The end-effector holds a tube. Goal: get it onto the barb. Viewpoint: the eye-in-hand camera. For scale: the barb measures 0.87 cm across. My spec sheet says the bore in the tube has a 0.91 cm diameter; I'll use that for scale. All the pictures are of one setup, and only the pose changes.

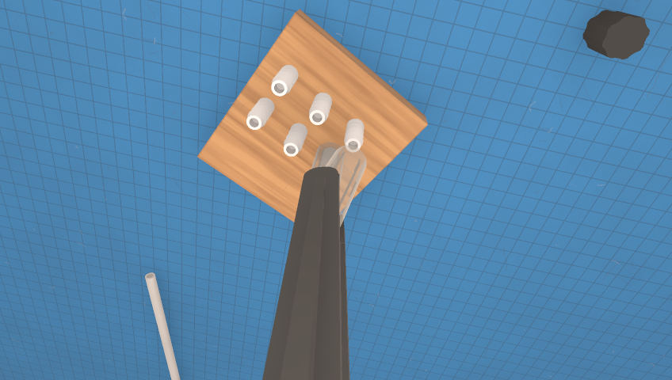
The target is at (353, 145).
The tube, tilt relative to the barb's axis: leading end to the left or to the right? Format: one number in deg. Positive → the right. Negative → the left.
+8.0
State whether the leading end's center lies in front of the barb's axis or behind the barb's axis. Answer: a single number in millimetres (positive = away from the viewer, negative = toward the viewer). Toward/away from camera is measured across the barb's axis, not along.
+1.8
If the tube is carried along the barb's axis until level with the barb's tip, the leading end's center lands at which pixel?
(351, 148)
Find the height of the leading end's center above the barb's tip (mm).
12.6

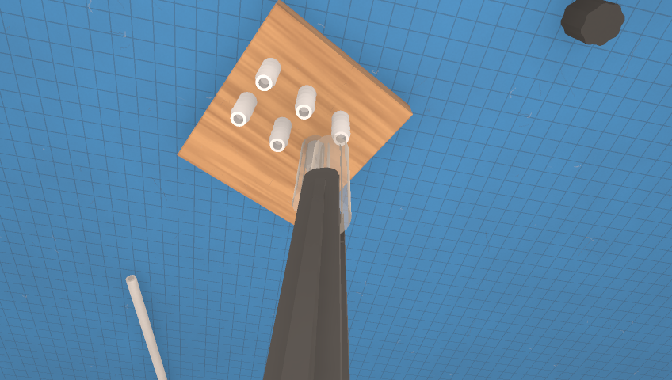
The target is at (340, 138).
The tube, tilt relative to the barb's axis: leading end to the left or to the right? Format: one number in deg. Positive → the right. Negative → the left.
+0.5
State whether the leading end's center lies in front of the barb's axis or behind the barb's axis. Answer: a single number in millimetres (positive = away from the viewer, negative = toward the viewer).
+0.1
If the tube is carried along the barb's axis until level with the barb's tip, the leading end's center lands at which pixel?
(331, 138)
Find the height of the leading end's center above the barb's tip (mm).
11.0

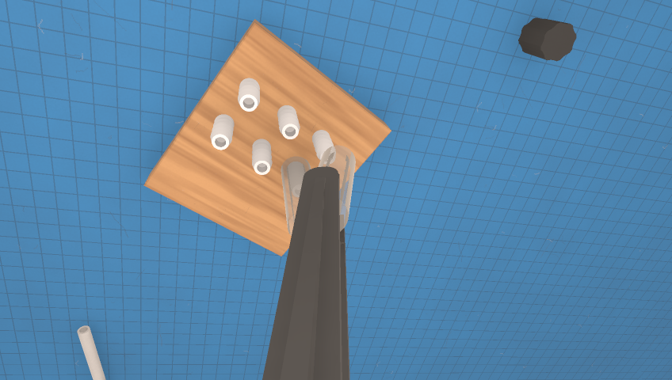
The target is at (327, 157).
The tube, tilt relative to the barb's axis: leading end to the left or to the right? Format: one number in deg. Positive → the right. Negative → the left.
+12.1
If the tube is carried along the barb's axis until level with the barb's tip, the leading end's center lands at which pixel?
(336, 156)
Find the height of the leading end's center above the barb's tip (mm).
4.9

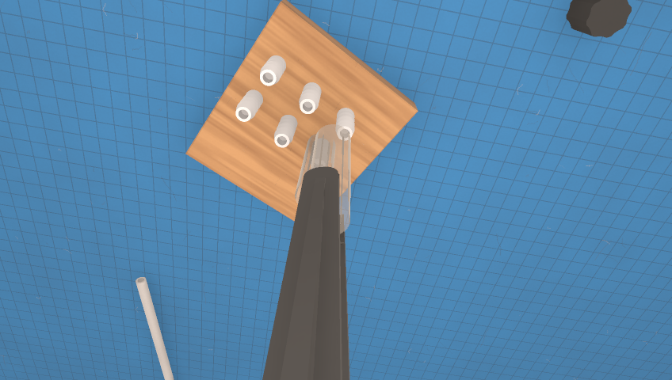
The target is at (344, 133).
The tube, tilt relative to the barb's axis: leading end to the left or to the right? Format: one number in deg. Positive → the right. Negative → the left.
-0.7
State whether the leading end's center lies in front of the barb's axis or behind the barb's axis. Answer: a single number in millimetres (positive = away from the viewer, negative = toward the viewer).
-2.3
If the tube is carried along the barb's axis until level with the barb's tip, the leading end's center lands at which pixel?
(334, 127)
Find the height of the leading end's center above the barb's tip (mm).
13.1

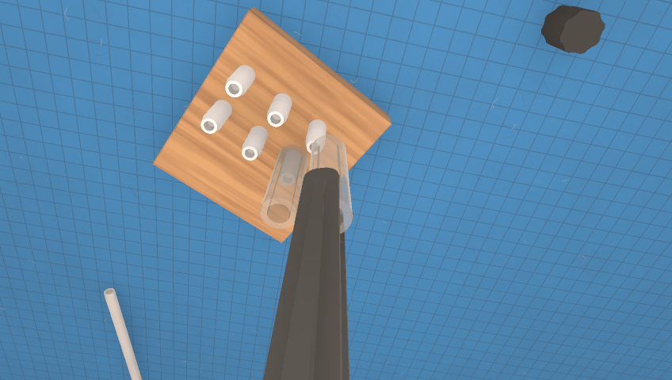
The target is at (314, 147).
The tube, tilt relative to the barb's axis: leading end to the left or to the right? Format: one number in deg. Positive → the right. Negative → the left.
-2.4
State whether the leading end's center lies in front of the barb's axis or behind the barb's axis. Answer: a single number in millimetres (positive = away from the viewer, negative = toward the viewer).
-1.4
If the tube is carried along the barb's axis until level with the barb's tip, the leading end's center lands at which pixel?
(328, 146)
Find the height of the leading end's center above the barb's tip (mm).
4.5

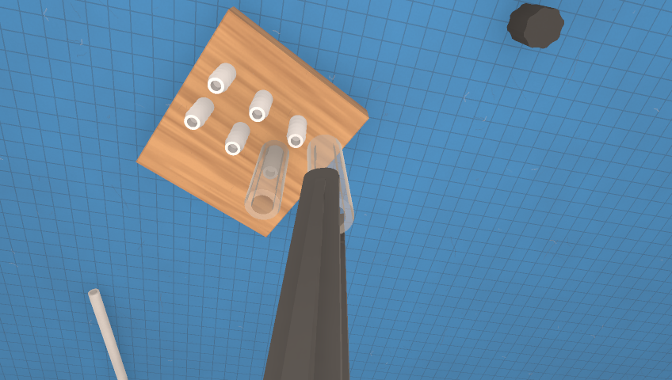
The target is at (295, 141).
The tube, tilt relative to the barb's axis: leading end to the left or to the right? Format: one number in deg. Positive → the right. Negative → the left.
-2.1
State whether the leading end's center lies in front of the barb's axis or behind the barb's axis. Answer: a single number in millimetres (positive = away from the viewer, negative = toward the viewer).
-2.2
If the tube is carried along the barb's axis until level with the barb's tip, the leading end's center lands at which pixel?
(324, 138)
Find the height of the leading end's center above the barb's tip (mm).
12.5

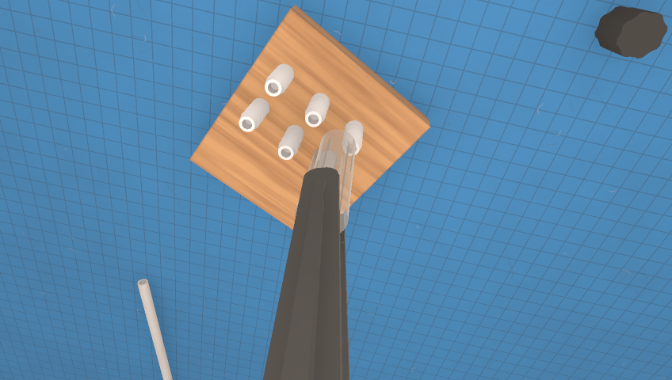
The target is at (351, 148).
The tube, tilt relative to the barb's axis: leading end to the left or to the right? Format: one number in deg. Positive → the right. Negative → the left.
-0.9
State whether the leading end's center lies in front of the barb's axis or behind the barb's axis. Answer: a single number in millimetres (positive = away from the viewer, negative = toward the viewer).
-1.8
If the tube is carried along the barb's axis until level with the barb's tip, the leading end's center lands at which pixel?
(338, 142)
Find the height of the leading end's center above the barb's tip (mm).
2.7
